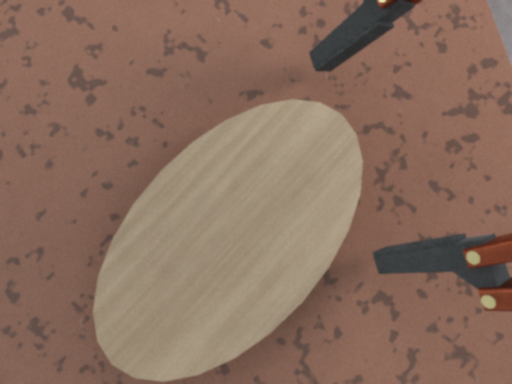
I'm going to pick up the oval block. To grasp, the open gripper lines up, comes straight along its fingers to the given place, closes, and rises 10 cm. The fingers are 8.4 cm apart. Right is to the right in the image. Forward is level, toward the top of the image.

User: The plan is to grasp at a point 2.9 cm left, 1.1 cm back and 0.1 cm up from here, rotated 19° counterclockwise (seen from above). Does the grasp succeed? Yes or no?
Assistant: Yes
